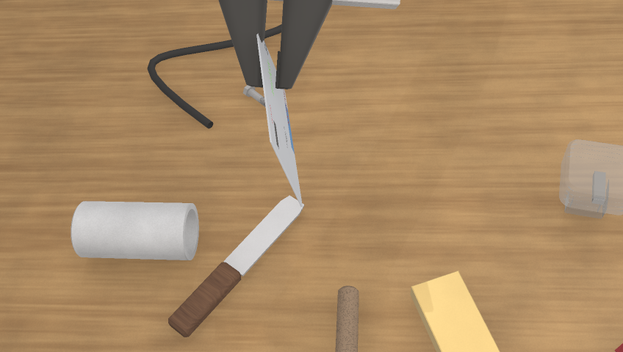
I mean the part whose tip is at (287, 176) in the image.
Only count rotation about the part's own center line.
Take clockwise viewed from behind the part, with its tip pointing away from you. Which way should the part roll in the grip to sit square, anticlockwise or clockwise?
anticlockwise
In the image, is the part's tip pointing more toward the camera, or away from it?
toward
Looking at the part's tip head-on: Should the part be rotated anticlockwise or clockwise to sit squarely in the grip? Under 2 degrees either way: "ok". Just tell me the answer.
clockwise
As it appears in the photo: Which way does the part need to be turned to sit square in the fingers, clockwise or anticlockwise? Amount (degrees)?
17 degrees clockwise
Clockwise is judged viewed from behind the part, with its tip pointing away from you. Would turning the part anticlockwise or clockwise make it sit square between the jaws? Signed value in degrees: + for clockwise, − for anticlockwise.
-17
